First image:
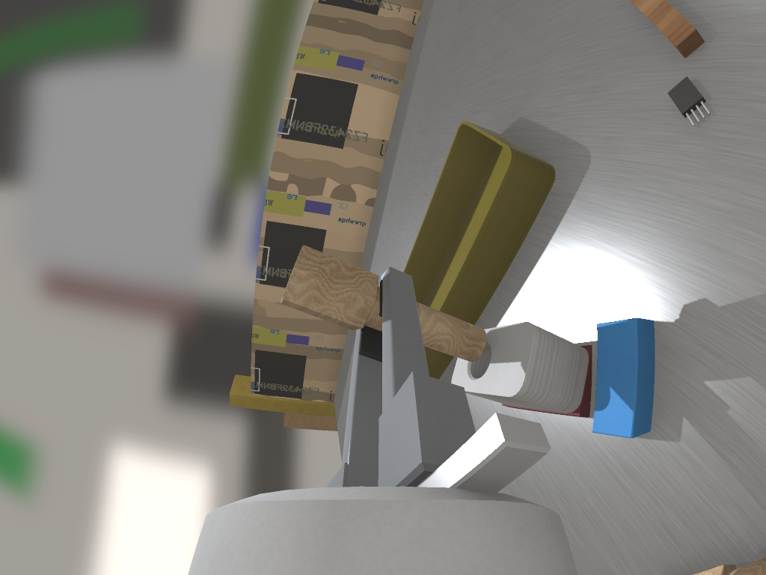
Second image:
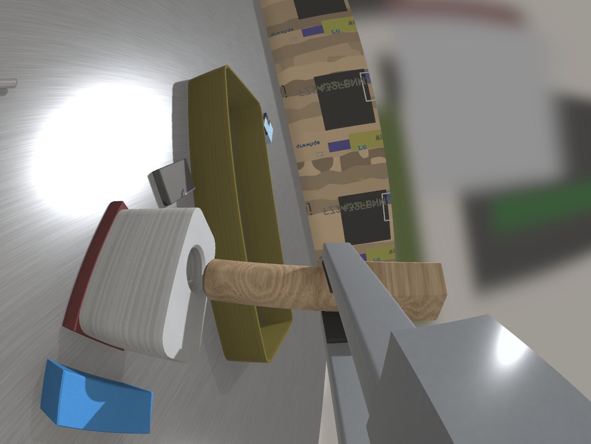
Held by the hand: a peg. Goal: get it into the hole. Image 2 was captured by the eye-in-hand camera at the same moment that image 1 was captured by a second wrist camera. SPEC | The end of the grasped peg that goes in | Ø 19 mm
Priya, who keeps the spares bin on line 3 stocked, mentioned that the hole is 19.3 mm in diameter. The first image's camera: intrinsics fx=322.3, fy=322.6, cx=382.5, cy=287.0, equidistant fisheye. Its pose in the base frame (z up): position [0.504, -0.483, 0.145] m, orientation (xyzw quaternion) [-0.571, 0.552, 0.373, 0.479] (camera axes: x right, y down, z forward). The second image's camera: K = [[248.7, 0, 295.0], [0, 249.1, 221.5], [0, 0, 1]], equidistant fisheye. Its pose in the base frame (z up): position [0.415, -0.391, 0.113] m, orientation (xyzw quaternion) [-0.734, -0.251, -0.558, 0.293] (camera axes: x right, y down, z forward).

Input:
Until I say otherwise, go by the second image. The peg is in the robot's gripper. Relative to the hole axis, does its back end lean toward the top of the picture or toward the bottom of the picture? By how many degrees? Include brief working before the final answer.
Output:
Tip at [209, 278]
50 mm back along its center line: [319, 288]
If it were straight, that would be at [319, 281]
The difference has a component of 7.2 px toward the bottom of the picture
At about 2.29 px/mm, that's 7.2 / 2.29 = 3.1 mm
Its back end leans asin(3.1 / 50) = 4° that way, so its tip points toward the top of the picture
Final answer: 4° down

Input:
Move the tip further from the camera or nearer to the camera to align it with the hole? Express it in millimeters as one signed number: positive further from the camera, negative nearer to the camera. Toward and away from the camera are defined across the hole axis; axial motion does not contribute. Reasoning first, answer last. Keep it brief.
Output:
The second image: tip at [209, 278], hole at [196, 269]
The first image: tip at [477, 345], hole at [478, 360]
Let g be the gap along the axis, d the offset away from the second image's camera, and s the offset downward in the second image
s ≈ 4.0 mm
In the second image it looks 5.9 mm out along the axis: 0.92 g + 0.39 d - 0.01 s = 5.9
In the first image it looks -7.6 mm across the axis (down is positive): -0.81 d - 0.59 s = -7.6
Solving: g = 3.7 mm, d = 6.5 mm
Final answer: -6.5

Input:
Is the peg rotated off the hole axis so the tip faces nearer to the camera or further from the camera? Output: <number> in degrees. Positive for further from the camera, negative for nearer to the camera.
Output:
4
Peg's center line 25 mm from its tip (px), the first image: [440, 331]
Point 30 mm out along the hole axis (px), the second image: [263, 271]
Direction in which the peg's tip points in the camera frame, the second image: [-1.00, -0.05, 0.09]
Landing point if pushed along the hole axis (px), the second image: [201, 278]
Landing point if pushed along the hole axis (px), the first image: [483, 347]

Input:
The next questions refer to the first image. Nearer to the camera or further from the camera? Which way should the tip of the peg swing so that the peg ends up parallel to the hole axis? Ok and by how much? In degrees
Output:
5° nearer

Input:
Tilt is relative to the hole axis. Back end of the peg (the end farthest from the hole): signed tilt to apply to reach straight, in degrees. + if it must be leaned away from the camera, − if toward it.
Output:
5°
